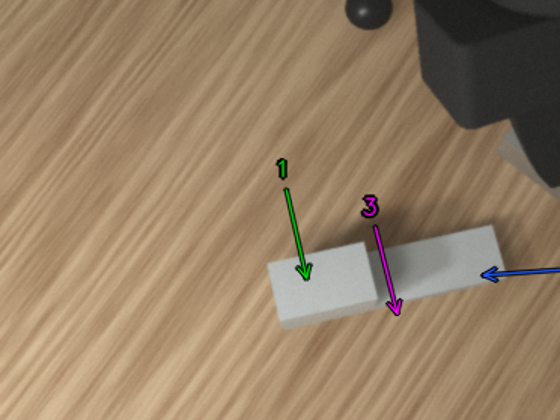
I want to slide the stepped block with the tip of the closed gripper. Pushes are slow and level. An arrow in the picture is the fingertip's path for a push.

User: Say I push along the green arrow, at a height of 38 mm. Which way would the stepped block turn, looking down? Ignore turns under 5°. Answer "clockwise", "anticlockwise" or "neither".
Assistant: anticlockwise
